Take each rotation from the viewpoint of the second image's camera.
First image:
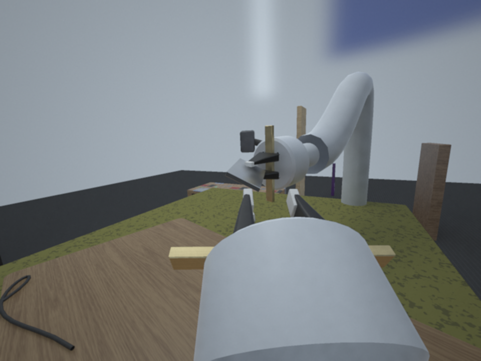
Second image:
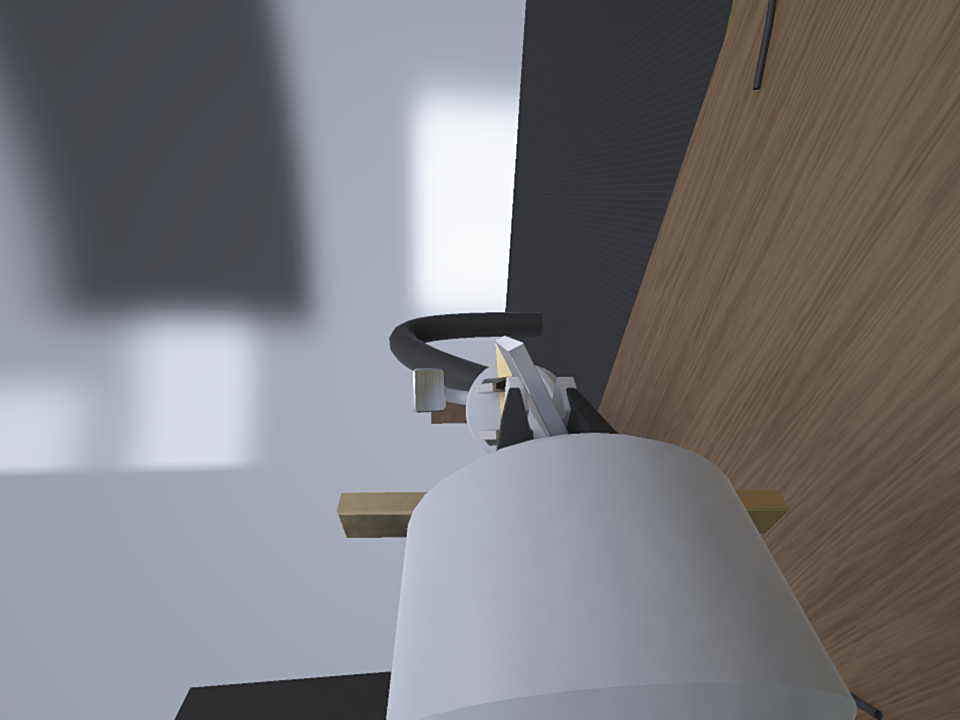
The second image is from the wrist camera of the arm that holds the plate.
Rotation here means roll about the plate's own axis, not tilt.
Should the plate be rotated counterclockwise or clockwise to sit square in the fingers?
Clockwise
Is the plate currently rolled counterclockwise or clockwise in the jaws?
Counterclockwise
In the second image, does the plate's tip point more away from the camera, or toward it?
Away
